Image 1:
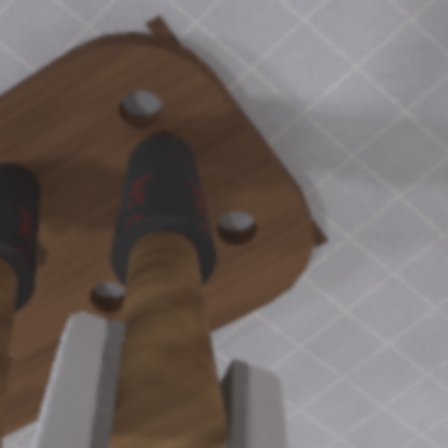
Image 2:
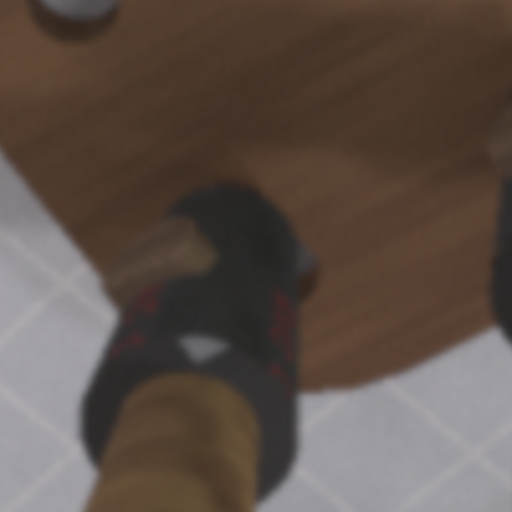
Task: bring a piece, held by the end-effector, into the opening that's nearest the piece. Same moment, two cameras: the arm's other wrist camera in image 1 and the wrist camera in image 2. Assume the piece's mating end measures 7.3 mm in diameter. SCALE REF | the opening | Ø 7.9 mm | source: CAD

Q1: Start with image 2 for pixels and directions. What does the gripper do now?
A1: Swing the piece's tail end 3 deg right, pivoting on its tip. Shift the piece 4.2 mm right and 6.5 mm away from the camera. Then guide it straight in.
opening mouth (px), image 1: (140, 110)
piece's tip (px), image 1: (161, 146)
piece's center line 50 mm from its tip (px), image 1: (164, 330)
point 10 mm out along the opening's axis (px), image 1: (137, 138)
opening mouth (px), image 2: (276, 272)
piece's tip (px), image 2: (234, 214)
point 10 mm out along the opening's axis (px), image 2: (271, 335)
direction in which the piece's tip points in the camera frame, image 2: [0.08, -0.56, 0.82]
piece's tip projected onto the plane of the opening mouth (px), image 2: (235, 205)
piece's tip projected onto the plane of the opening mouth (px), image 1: (162, 142)
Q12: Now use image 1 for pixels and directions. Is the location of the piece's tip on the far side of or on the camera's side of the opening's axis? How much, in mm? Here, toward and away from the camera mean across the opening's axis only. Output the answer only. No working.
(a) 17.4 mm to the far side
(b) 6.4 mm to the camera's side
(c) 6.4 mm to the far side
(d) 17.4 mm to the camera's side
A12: c
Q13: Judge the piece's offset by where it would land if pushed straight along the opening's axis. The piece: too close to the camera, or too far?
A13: Too far
